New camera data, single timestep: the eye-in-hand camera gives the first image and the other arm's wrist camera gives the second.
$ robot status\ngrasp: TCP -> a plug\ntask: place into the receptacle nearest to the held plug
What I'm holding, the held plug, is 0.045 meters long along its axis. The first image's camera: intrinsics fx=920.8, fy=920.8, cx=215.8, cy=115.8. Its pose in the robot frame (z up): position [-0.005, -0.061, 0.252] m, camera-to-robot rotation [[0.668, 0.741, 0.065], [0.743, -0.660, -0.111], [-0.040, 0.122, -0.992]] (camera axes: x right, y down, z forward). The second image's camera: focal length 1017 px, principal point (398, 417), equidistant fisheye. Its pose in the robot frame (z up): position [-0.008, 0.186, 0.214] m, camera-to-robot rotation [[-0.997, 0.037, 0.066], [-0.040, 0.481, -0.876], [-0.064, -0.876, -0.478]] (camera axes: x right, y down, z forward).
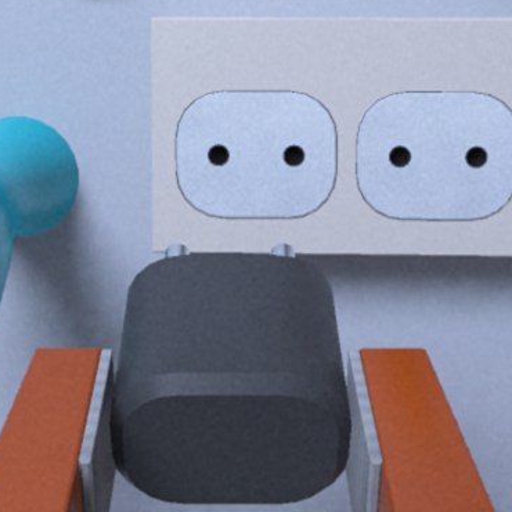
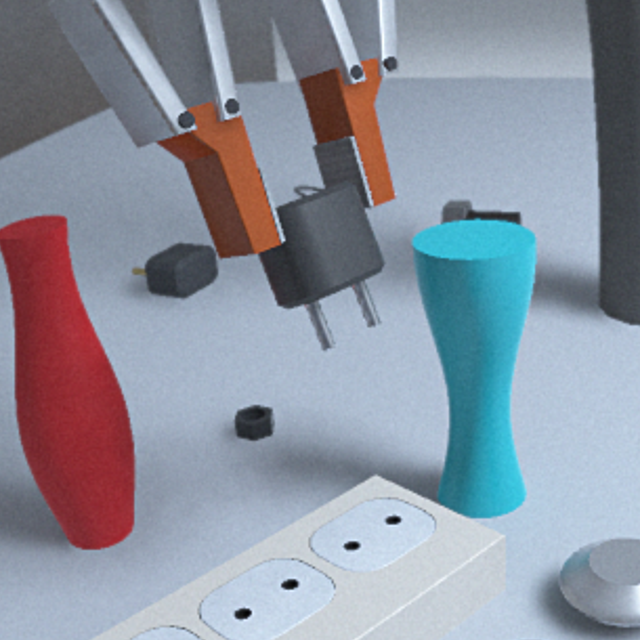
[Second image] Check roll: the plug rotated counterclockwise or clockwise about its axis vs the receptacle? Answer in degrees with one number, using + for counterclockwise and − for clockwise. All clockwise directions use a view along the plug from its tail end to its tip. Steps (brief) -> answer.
Across its tip, its midline runs from (324, 351) to (379, 324)
Matched to the receptacle, that would run from (324, 351) to (379, 324)
So it's rolled about 0°
Final answer: 0
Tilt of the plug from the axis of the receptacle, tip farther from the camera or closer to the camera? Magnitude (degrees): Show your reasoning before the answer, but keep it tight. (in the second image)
If it were straight, the plug would be seen about 66° from end-on
It's seen about 83° from end-on
Its tail end leans 83 - 66 = 17° farther from the camera, so its tip points closer to the camera
Final answer: closer, 17°
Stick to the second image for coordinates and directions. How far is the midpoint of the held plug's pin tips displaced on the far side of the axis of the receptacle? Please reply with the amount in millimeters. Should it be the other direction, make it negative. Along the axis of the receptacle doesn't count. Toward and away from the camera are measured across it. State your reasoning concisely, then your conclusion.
Tip at (352, 337), receptacle at (372, 532)
Gap along the axis ≈ 66.7 mm
Pushed straight in, it lands at (369, 519)
Its miss has a component of 13.9 px farther from the camera
Scale that way ≈ 1.7 px/mm
Offset = 13.9 / 1.7 = 8.2 mm
Final answer: 8.2
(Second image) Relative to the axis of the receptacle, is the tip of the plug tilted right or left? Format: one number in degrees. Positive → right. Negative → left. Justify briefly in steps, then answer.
Tip at (352, 337)
30 mm back along its center line: (316, 245)
If it were straight, that would be at (344, 244)
The difference has a component of 28.0 px left
At about 3.38 px/mm, that's 28.0 / 3.38 = 8.3 mm
Its tail end leans asin(8.3 / 30) = 16° that way, so its tip points right
Final answer: 16
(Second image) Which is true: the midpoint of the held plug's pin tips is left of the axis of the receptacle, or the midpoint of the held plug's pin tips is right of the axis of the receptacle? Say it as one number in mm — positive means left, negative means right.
0.6
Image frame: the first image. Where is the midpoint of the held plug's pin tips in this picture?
(229, 251)
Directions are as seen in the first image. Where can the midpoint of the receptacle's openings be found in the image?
(256, 155)
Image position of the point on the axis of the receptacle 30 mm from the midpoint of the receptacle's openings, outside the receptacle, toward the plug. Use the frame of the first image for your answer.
(256, 178)
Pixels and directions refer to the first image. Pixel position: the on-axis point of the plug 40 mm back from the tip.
(230, 425)
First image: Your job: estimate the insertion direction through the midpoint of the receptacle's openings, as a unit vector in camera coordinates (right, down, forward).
[0.04, -0.12, 0.99]
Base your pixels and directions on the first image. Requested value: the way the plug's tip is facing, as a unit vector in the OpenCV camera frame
[0.01, -0.50, 0.87]
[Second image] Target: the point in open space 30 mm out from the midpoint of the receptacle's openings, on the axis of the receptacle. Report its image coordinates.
(365, 454)
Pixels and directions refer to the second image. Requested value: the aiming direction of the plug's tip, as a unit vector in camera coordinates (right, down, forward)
[0.35, 0.91, 0.21]
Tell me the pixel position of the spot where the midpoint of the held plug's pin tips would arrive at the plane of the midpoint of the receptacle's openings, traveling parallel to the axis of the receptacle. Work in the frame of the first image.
(236, 180)
